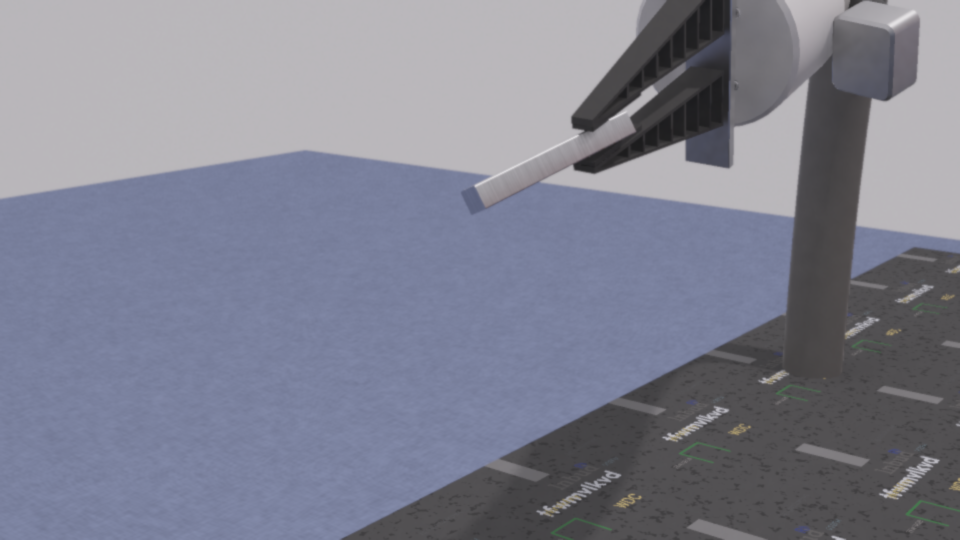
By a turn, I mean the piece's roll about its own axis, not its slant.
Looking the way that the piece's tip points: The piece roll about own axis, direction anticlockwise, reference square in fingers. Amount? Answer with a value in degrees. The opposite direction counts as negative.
-31
